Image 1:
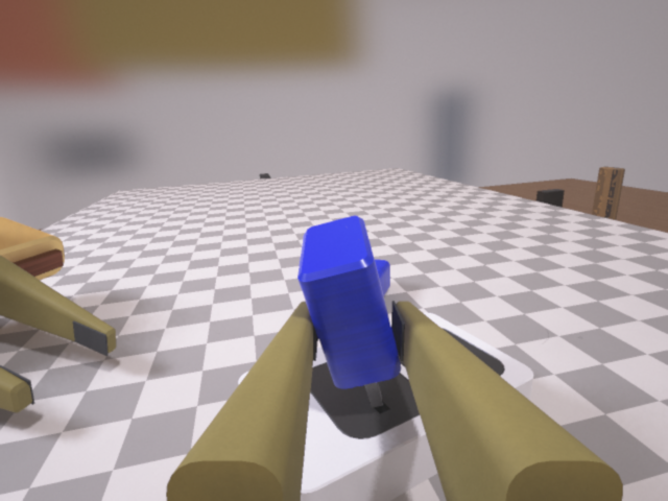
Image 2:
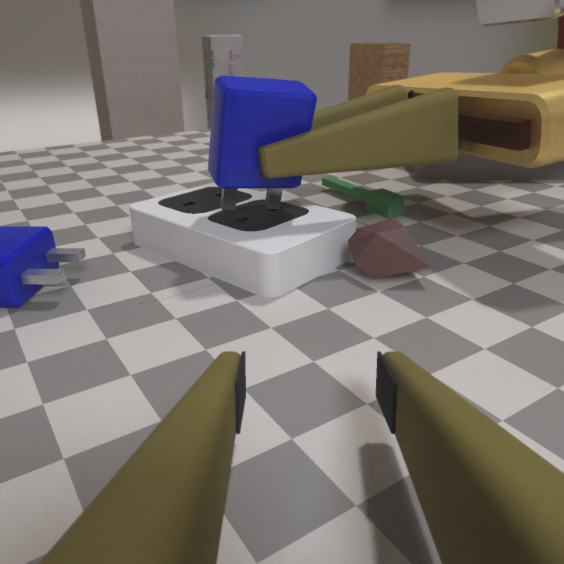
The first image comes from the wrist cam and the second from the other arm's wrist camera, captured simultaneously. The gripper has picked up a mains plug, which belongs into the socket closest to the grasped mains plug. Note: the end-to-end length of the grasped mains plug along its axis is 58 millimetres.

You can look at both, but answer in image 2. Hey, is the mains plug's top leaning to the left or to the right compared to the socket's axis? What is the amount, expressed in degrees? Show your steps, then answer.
Bottom at [250, 208]
50 mm back along its center line: [264, 103]
If it were straight, that would be at [245, 97]
The difference has a component of 18.2 px to the right
At about 2.34 px/mm, that's 18.2 / 2.34 = 7.8 mm
Its top leans asin(7.8 / 50) = 9° that way, so its bottom points to the left
Answer: Right, 9 degrees

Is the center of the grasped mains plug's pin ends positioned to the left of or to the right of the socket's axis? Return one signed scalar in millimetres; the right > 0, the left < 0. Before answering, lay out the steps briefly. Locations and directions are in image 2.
Bottom at [250, 208], socket at [258, 214]
Gap along the axis ≈ 1.8 mm
Pushed straight in, it lands at [250, 212]
Its miss has a component of 8.7 px to the left
Scale that way ≈ 2.11 px/mm
Offset = 8.7 / 2.11 = 4.1 mm
Answer: -4.1

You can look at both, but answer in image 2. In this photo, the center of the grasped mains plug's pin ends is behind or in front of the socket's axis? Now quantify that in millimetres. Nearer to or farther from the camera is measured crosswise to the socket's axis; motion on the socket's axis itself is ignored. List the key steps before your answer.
Image 2: bottom at [250, 208], socket at [258, 214]
Image 1: bottom at [373, 378], socket at [362, 388]
Let g be the gap along the axis, d the offset away from image 2's camera, and s the offset to the right in image 2
s ≈ -4.1 mm
In image 2 it looks 2.7 mm out along the axis: 0.95 g + 0.31 d = 2.7
In image 1 it looks 4.1 mm across the axis (right is positive): 0.97 d - 0.24 s = 4.1
Solving: g = 1.8 mm, d = 3.2 mm
Answer: Behind, 3.2 mm

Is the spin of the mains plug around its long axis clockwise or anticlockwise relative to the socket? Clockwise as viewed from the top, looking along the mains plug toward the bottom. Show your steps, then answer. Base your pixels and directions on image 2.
Across its bottom, its midline runs from [221, 209] to [278, 207]
Matched to the socket, that would run from [228, 215] to [270, 201]
So it's rolled about 28° clockwise
Answer: Clockwise

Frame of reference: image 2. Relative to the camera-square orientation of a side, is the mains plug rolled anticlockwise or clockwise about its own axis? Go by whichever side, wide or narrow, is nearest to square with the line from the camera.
Anticlockwise

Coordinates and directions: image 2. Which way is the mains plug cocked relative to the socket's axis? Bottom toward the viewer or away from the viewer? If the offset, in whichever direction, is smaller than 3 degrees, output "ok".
Away

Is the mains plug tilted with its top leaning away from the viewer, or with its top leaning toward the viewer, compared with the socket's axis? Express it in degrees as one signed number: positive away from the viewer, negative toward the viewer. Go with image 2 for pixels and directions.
-10
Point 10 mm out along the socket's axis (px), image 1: [361, 364]
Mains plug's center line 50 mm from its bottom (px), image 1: [339, 261]
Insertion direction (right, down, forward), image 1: [0.05, 0.95, 0.31]
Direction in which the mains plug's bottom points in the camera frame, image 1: [0.26, 0.88, 0.39]
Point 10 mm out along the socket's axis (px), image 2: [258, 193]
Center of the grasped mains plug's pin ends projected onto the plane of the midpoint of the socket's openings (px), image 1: [373, 382]

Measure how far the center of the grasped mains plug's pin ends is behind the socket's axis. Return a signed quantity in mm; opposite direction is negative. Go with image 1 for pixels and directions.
3.3

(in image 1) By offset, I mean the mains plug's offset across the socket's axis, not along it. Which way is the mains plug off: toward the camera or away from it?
Away from the camera, 3.3 mm.
